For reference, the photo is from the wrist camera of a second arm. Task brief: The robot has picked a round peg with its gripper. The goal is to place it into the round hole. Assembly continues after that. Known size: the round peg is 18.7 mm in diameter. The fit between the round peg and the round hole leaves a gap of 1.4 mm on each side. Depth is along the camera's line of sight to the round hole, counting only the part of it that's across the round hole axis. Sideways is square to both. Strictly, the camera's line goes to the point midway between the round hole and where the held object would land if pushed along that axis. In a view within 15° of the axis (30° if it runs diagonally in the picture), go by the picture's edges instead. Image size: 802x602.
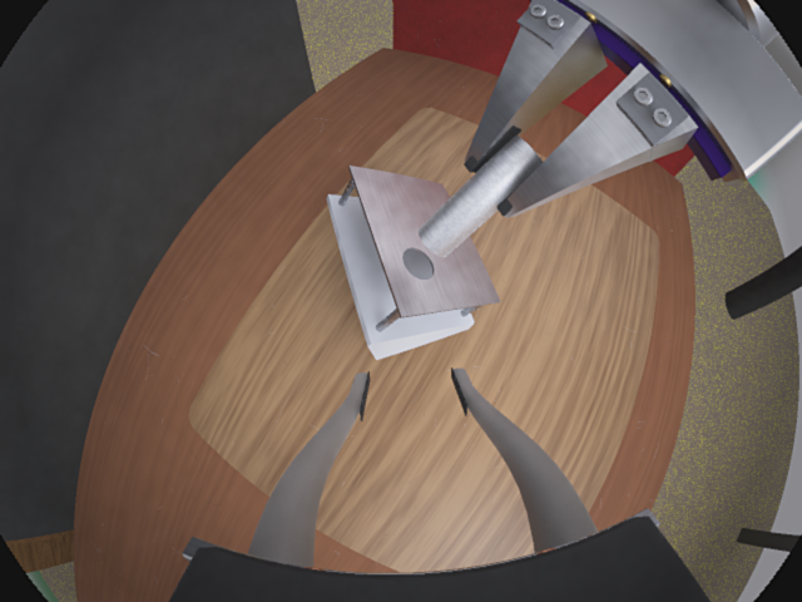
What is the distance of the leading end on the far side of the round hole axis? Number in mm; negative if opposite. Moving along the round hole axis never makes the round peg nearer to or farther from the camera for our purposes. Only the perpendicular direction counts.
-11.1
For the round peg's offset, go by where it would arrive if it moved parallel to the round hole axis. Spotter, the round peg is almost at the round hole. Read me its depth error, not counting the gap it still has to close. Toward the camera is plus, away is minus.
+11.1 mm
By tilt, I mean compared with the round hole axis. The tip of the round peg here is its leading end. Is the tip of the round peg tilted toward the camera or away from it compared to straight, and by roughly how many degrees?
Toward the camera, 15.0°
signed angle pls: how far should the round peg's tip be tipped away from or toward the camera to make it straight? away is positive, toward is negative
+15.0°
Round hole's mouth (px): (418,263)
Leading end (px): (432,242)
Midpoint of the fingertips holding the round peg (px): (487,189)
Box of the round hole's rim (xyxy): [402, 247, 434, 279]
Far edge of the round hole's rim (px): (427,255)
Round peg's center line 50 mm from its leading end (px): (509,170)
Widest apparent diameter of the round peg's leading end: 39 px
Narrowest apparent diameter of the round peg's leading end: 14 px
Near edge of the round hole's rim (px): (409,272)
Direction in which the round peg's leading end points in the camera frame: [-0.62, 0.55, 0.56]
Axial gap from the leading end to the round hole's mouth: 25.6 mm
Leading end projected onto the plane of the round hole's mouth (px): (405,269)
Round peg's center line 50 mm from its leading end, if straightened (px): (505,172)
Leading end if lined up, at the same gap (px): (445,237)
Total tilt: 15.0°
